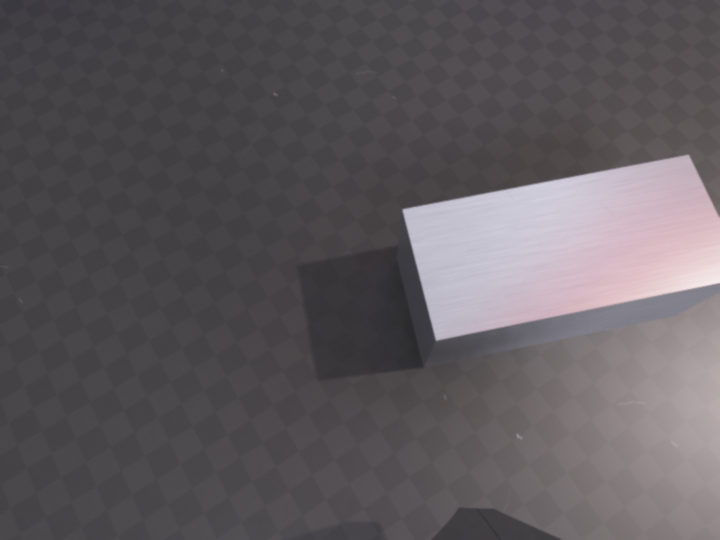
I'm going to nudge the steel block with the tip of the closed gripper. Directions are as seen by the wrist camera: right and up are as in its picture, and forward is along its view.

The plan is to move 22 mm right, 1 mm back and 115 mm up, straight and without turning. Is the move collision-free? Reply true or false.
true
